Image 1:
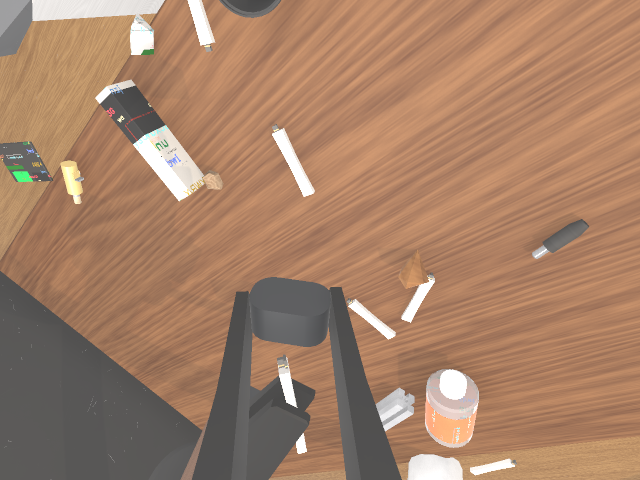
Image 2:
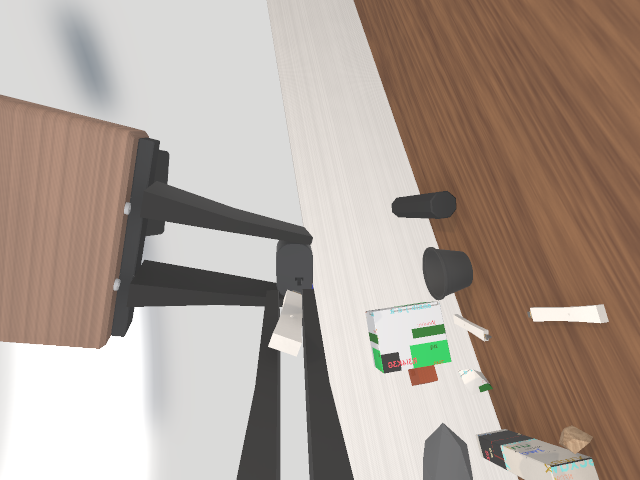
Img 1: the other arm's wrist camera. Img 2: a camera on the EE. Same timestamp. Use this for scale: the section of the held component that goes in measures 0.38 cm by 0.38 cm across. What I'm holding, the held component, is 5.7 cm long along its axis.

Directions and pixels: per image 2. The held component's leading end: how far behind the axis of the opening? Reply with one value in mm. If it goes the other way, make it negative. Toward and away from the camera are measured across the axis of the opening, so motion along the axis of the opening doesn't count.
-2.3
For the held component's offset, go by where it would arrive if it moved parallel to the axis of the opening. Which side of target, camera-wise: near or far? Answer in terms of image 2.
Near.
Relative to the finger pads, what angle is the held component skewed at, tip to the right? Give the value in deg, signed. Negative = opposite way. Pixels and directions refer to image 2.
+4.3
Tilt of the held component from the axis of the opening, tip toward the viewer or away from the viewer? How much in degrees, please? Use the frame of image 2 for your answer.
Away, 11.6°
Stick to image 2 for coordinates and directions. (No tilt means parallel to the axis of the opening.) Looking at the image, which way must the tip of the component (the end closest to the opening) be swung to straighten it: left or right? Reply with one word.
left
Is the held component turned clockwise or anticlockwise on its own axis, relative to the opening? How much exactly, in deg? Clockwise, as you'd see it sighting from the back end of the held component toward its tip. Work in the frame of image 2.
Can't tell exactly from this view: probably between 37.0° clockwise and 6.0° clockwise. I'd look again from closer, or from another side.
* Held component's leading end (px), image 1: (281, 358)
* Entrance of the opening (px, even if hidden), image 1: (277, 319)
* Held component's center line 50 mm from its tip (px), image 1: (298, 435)
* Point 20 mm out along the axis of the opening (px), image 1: (278, 353)
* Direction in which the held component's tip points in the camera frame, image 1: [-0.12, -0.89, -0.45]
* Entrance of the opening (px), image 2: (299, 281)
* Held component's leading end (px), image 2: (295, 295)
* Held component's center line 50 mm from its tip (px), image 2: (286, 335)
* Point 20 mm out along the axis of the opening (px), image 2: (301, 299)
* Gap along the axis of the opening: 19.7 mm
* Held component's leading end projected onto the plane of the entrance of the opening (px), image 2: (294, 277)
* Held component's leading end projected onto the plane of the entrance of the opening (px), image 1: (281, 325)
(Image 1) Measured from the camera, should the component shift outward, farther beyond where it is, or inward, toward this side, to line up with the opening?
Outward
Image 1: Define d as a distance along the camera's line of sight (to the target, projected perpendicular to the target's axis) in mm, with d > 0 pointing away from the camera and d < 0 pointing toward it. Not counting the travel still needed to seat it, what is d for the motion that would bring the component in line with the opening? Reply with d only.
3.0
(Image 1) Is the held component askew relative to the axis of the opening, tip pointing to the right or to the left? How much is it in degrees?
Left, 9.5°
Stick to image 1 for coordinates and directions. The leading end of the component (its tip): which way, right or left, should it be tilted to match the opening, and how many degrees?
Right, 9.5°
